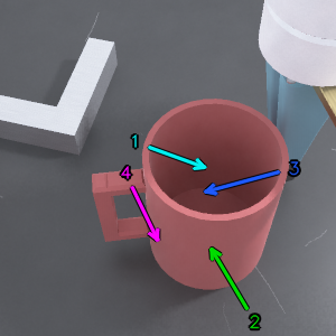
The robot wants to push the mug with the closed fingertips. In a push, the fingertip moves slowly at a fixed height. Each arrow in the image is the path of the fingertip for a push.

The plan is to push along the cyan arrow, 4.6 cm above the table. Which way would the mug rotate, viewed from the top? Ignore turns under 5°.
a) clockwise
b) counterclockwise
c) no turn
a
